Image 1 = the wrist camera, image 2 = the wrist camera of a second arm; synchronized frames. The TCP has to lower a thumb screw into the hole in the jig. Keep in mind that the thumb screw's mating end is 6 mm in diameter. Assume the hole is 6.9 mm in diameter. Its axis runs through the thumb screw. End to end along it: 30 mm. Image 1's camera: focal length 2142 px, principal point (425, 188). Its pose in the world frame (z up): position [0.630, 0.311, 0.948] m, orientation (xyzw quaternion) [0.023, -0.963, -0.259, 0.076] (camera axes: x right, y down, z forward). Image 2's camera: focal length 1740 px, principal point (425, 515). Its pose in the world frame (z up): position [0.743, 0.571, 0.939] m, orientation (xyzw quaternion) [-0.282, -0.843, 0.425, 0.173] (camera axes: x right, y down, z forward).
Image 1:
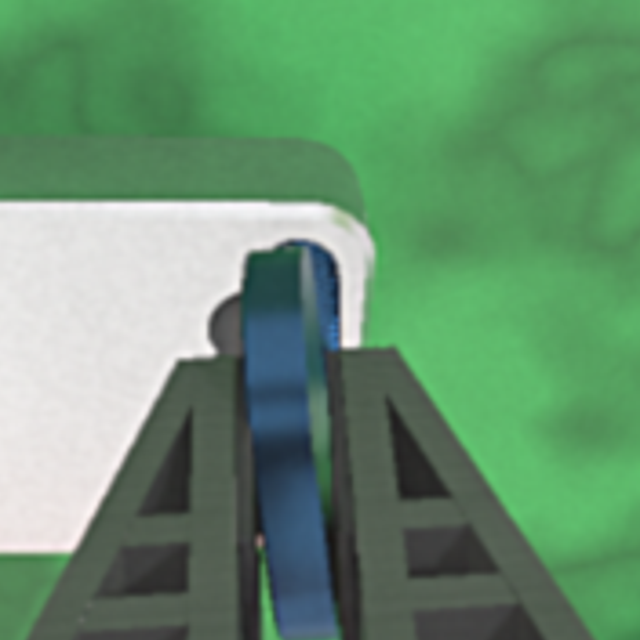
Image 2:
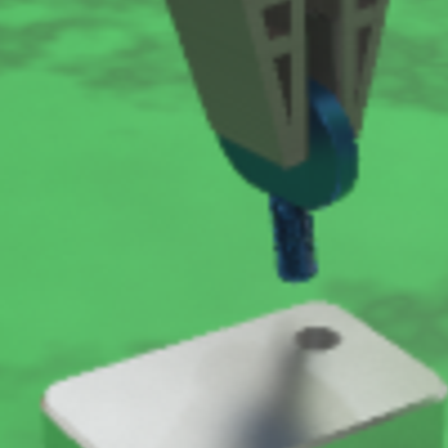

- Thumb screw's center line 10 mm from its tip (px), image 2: (290, 210)
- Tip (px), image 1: (298, 273)
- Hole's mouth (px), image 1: (253, 328)
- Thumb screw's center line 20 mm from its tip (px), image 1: (294, 435)

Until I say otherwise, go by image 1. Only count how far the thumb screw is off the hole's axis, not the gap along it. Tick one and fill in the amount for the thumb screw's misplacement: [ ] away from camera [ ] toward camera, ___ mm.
Toward camera, 8 mm
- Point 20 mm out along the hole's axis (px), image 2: (320, 208)
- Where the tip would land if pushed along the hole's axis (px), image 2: (297, 309)
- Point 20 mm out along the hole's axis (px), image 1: (273, 497)
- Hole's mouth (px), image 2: (317, 338)
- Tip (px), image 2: (297, 274)
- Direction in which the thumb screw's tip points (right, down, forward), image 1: [-0.04, -0.47, 0.88]
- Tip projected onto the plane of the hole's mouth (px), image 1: (292, 230)

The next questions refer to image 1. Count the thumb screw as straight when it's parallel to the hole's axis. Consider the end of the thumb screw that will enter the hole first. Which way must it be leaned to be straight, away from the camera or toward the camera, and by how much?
Toward the camera, 3°

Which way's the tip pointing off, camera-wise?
Away from the camera.
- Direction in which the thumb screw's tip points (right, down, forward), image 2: [0.05, 0.79, 0.60]

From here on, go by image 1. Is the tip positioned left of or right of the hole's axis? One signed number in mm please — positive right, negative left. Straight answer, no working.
4

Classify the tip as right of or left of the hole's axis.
Right

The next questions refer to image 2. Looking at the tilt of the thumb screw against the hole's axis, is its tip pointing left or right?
Right

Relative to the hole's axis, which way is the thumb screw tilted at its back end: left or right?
Left
